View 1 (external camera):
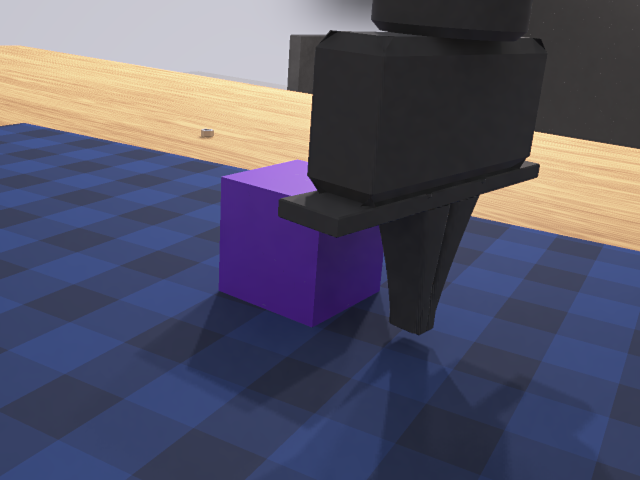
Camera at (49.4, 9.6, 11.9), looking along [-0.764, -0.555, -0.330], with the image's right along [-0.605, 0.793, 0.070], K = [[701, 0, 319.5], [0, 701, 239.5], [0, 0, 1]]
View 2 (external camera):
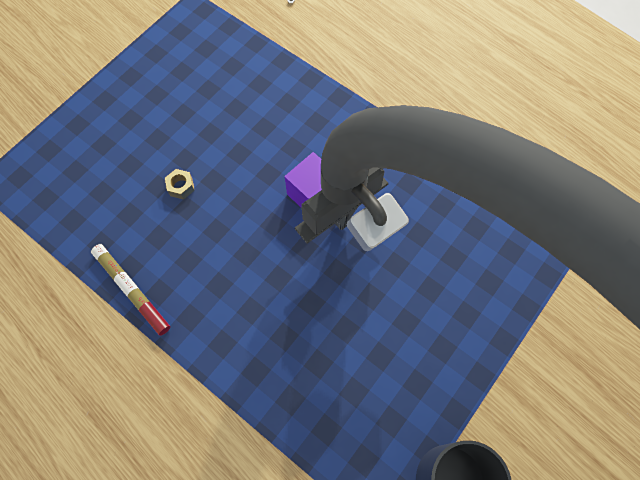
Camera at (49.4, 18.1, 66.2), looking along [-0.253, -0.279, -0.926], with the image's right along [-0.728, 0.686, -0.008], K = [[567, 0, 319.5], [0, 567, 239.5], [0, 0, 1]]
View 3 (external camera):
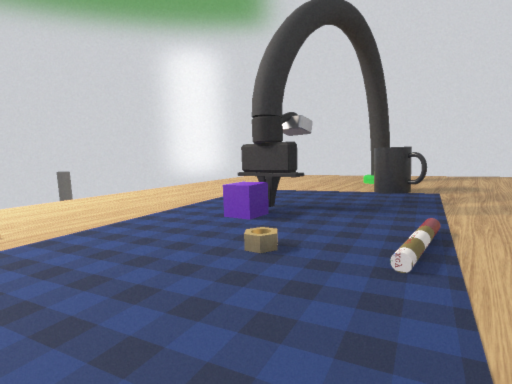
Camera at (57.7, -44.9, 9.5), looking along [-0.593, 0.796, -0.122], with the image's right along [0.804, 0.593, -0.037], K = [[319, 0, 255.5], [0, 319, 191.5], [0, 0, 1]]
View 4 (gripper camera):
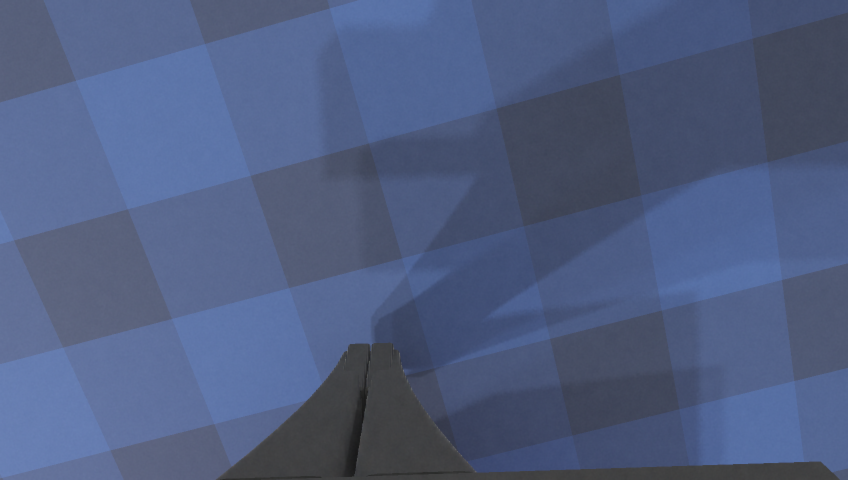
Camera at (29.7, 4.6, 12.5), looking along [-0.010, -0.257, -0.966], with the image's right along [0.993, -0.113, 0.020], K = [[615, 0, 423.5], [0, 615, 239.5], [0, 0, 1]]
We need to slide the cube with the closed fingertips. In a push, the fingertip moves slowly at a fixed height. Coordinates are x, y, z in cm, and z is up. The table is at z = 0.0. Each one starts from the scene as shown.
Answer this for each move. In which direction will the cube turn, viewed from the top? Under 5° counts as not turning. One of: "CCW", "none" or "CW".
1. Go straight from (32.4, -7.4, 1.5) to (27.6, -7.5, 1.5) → CW
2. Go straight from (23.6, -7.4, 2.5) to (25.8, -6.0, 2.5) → CW
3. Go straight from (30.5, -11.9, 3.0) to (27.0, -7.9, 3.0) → CW
